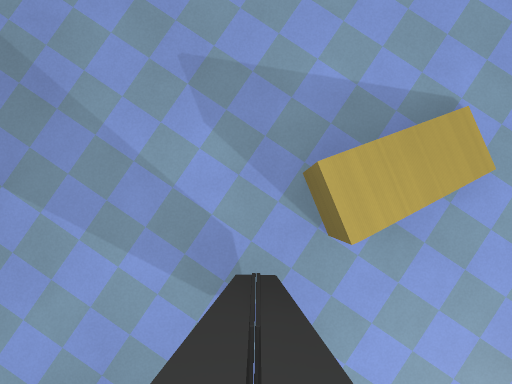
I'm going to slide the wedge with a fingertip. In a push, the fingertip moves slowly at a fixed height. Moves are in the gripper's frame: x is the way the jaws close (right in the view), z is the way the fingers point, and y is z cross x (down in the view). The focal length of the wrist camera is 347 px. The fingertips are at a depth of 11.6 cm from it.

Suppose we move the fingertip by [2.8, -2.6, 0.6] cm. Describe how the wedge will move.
It slides along with almost no turn.

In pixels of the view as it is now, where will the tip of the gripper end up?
[339, 217]
